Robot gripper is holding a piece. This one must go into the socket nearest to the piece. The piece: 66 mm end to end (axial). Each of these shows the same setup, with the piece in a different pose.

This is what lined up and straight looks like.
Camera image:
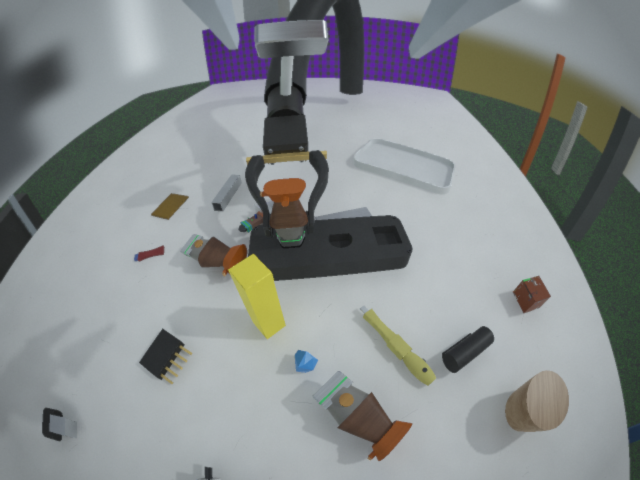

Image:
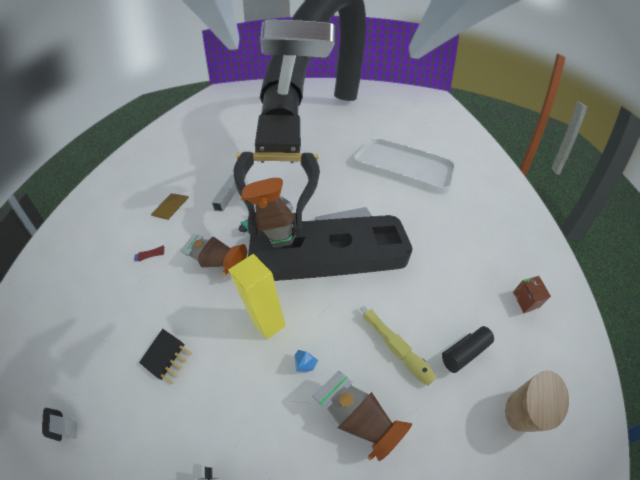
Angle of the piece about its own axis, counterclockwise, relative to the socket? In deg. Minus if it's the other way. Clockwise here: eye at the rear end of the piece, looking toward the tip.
0
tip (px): (283, 241)
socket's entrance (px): (291, 242)
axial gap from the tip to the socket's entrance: 4.7 mm

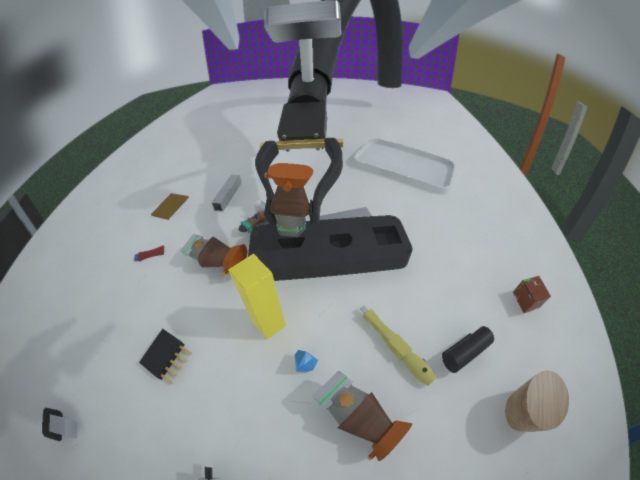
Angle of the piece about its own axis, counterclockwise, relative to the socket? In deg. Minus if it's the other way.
-10
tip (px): (290, 231)
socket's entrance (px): (291, 242)
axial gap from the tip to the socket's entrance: 18.1 mm

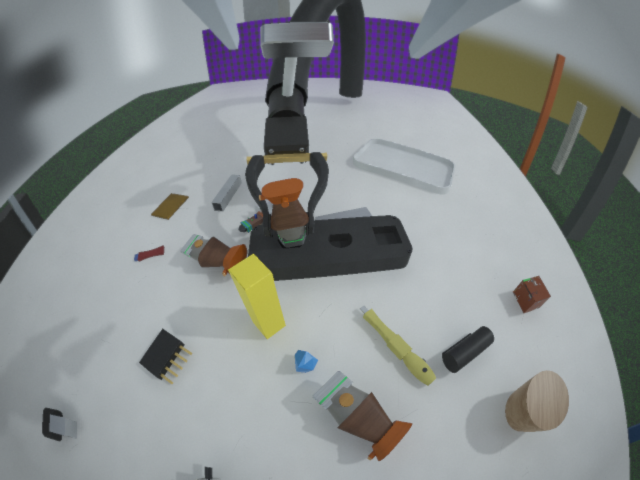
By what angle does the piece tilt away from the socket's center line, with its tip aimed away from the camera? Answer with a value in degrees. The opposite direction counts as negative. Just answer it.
0
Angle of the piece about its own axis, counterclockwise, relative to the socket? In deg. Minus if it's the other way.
5
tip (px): (293, 241)
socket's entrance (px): (291, 242)
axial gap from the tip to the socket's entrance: 1.0 mm

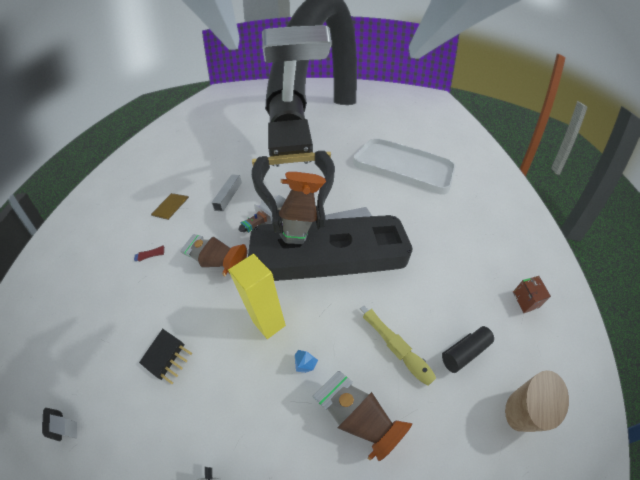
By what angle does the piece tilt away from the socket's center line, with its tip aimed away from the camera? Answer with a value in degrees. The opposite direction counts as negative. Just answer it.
-10
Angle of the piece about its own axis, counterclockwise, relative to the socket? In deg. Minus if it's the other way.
3
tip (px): (293, 239)
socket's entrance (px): (291, 242)
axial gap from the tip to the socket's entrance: 4.3 mm

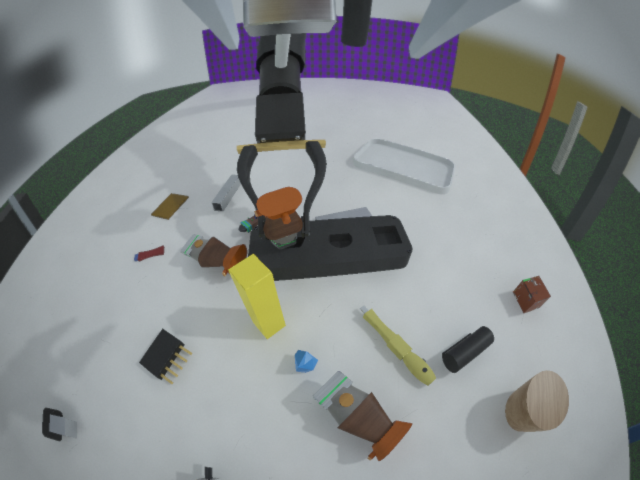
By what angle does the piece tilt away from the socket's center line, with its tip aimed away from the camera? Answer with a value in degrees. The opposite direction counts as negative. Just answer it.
16
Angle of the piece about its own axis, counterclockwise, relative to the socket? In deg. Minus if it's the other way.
18
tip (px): (285, 241)
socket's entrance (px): (291, 242)
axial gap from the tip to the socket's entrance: 4.4 mm

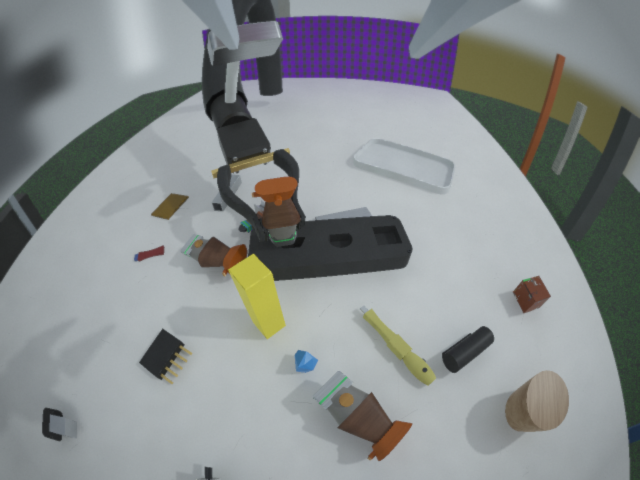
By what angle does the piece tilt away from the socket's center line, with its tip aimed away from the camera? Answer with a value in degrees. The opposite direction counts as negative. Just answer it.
0
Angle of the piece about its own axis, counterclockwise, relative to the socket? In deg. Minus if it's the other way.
6
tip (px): (284, 241)
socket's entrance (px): (291, 242)
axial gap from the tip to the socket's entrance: 3.6 mm

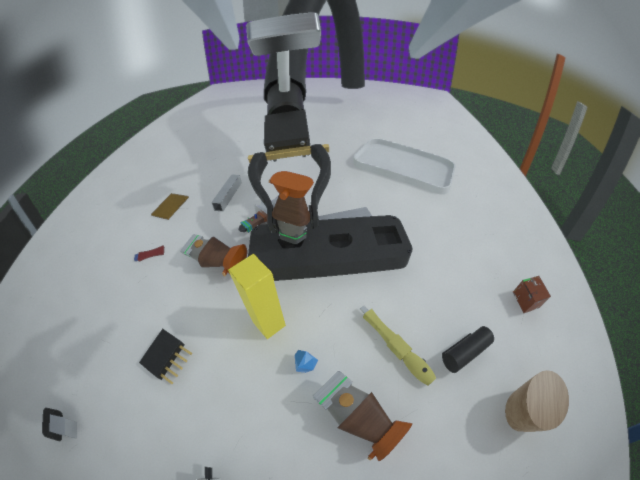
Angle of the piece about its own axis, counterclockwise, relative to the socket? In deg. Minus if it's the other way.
-26
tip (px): (290, 237)
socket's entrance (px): (291, 242)
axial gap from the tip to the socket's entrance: 7.7 mm
